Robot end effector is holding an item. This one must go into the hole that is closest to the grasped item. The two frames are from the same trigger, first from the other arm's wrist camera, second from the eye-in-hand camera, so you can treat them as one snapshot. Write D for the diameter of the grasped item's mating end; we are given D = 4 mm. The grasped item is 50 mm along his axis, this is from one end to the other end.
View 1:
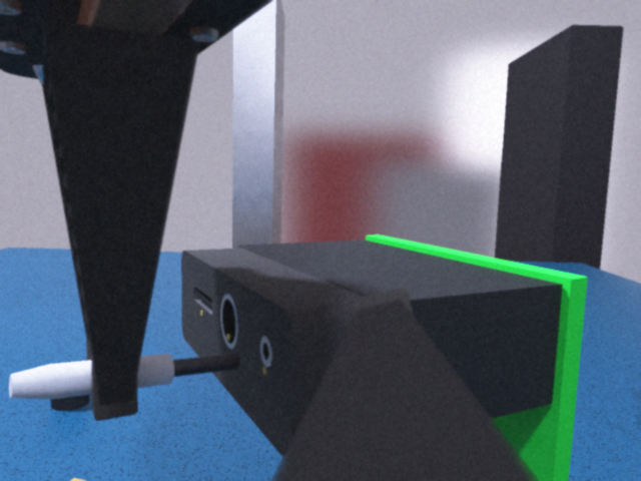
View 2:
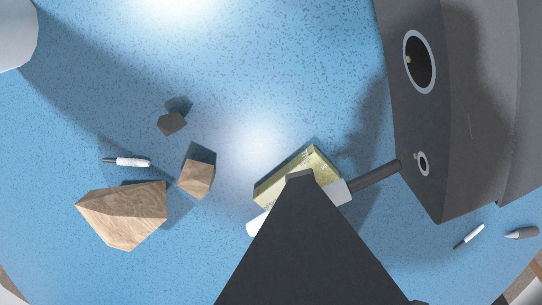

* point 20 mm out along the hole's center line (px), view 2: (363, 181)
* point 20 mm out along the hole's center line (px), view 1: (188, 362)
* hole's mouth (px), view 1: (266, 351)
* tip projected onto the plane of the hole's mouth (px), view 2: (420, 157)
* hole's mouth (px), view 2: (423, 163)
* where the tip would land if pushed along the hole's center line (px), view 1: (264, 357)
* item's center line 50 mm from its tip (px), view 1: (11, 386)
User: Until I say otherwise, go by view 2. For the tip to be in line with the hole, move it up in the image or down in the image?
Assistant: down
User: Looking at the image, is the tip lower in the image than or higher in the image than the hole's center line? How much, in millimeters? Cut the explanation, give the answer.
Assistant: higher, 2 mm
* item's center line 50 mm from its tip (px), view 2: (249, 229)
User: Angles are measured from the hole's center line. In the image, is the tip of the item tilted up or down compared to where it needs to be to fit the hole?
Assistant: up
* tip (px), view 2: (399, 163)
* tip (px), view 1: (237, 361)
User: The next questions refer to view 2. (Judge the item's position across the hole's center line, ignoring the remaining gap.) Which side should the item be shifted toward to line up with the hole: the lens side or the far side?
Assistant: the lens side
